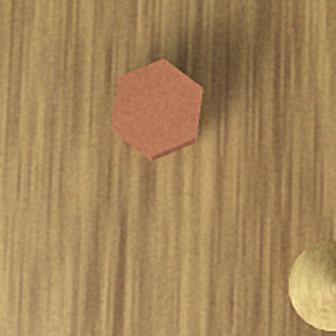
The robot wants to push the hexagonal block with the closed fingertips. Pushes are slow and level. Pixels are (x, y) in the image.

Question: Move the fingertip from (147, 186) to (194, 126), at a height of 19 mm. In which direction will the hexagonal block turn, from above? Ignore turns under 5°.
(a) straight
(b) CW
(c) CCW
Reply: c

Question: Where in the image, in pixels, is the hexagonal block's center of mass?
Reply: (157, 111)
